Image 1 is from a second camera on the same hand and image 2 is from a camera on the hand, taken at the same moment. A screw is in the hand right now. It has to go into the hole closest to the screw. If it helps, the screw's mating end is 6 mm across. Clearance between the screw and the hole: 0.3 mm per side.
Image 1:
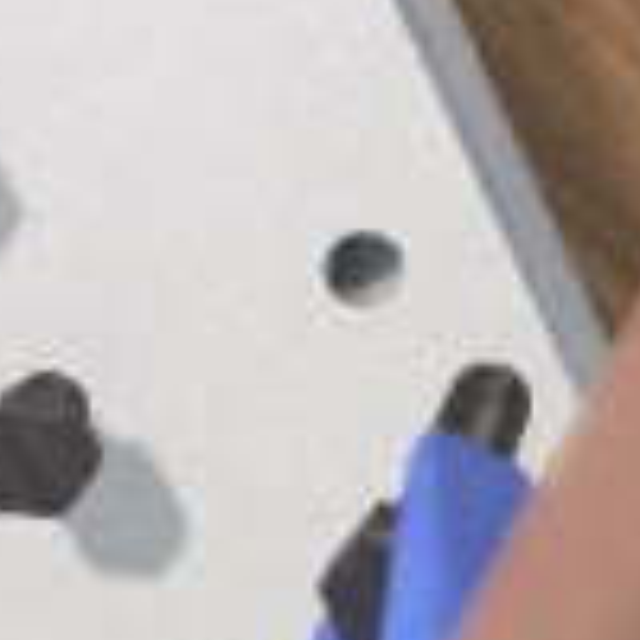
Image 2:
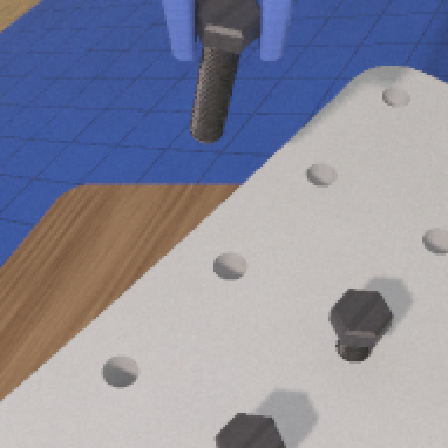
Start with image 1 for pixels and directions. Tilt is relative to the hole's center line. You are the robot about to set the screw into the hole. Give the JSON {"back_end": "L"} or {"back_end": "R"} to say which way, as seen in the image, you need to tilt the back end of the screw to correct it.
{"back_end": "R"}
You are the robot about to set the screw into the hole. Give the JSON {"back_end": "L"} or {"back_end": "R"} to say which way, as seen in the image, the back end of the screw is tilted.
{"back_end": "L"}
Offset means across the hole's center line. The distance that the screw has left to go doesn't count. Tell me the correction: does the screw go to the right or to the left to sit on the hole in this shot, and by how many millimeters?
To the left, 8.9 millimeters
